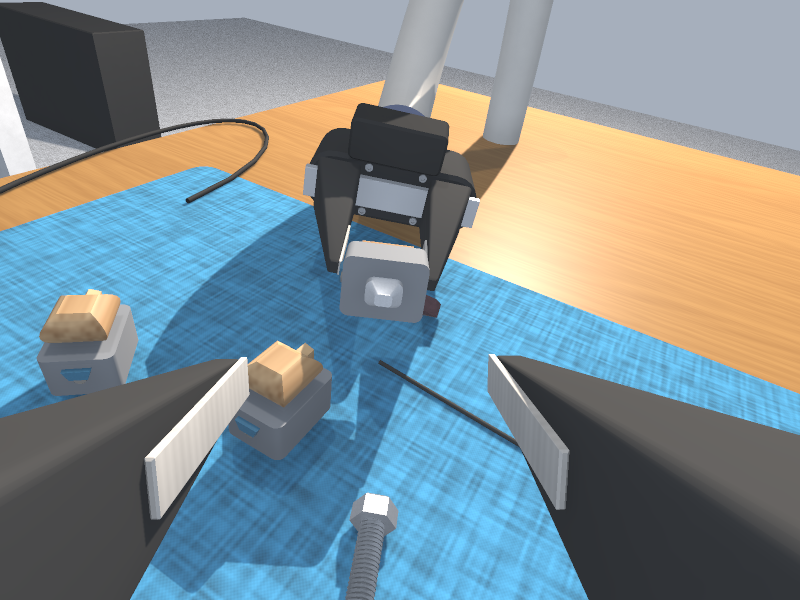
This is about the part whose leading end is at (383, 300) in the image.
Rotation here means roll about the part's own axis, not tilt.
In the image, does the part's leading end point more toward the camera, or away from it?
Toward

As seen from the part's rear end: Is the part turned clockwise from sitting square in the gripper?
Yes
